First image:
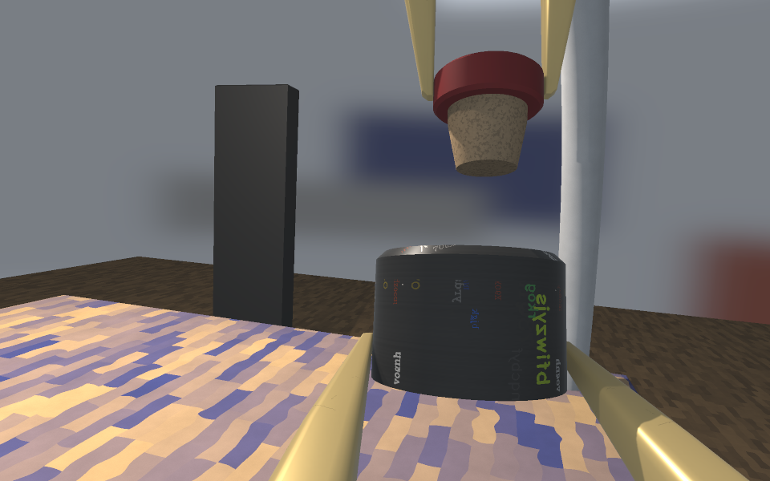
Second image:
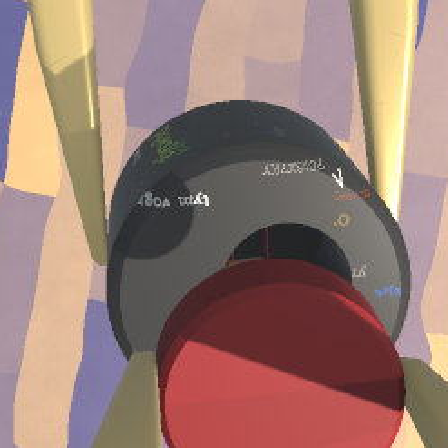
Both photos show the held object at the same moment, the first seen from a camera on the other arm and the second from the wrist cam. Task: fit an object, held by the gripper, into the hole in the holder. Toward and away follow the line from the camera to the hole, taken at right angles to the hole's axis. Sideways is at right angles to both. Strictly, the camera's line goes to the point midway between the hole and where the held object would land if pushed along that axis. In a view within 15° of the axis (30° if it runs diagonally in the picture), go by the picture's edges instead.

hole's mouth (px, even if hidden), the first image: [451, 254]
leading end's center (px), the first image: [486, 168]
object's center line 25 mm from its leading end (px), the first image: [487, 83]
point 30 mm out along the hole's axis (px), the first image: [453, 152]
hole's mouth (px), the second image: [286, 284]
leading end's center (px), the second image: [254, 310]
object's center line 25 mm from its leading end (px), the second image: [280, 397]
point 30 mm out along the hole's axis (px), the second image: [320, 369]
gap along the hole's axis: 23.3 mm
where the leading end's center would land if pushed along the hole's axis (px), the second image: [236, 252]
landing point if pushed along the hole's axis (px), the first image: [485, 252]

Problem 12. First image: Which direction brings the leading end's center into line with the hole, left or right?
left

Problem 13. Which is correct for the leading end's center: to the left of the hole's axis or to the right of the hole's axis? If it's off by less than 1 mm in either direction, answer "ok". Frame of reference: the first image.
right

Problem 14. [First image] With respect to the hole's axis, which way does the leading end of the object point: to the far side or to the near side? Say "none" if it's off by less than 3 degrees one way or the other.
none

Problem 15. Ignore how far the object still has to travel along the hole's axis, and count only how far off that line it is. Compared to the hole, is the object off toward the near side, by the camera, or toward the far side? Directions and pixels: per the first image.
Toward the near side, 5.1 mm.

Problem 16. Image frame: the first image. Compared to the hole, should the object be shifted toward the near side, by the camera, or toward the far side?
Toward the far side, 5.1 mm.
